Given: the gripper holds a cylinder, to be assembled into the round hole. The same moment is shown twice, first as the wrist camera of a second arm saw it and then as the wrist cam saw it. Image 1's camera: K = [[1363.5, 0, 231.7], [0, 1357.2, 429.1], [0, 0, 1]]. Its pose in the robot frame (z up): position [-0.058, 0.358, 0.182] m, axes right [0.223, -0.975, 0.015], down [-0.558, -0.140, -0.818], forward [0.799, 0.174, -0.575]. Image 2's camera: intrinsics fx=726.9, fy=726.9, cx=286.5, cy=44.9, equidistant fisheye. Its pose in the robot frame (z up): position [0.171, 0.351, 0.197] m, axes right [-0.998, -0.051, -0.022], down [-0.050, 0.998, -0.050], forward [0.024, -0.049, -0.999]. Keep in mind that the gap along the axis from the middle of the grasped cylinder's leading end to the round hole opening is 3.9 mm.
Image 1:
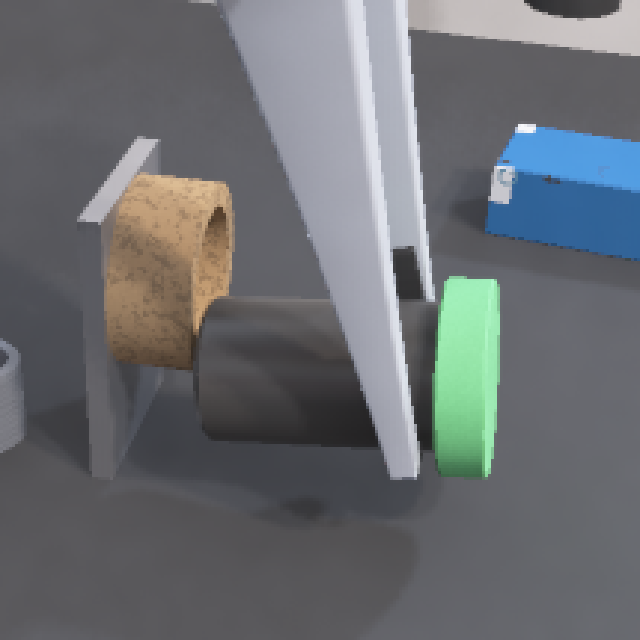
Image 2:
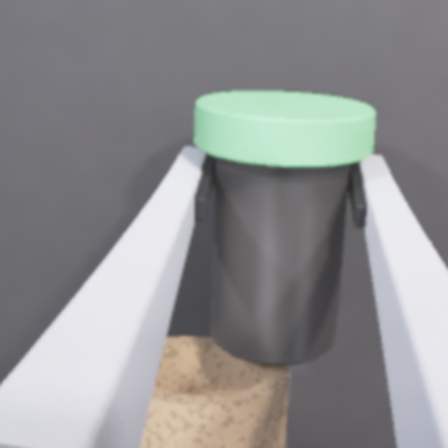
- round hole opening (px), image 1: (212, 278)
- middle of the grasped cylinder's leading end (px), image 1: (211, 369)
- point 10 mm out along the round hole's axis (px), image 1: (258, 284)
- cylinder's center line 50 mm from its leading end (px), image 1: (453, 377)
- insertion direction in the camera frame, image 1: [-0.97, -0.14, 0.17]
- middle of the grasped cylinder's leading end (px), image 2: (273, 338)
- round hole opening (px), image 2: (199, 367)
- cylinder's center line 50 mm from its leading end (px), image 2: (283, 137)
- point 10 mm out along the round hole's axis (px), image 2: (200, 327)
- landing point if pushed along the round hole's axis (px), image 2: (272, 353)
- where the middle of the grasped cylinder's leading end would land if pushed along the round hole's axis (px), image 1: (193, 366)
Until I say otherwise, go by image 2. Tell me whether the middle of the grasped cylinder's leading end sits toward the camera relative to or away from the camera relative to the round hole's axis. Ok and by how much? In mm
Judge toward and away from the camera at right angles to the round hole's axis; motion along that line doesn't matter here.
away, 11 mm
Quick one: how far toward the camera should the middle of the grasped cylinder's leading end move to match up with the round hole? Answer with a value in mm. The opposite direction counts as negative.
11
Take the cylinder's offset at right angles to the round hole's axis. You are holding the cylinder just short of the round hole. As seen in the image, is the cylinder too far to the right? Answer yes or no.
Yes
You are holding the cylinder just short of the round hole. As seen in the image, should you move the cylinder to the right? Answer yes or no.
No
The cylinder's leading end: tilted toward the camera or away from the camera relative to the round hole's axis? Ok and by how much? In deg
away, 7 deg
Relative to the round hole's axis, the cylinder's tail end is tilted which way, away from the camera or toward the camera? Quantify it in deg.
toward, 7 deg
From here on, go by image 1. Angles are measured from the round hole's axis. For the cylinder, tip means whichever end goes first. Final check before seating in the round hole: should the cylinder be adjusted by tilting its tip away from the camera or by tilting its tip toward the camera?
It should be adjusted by tilting its tip 4° toward the camera.
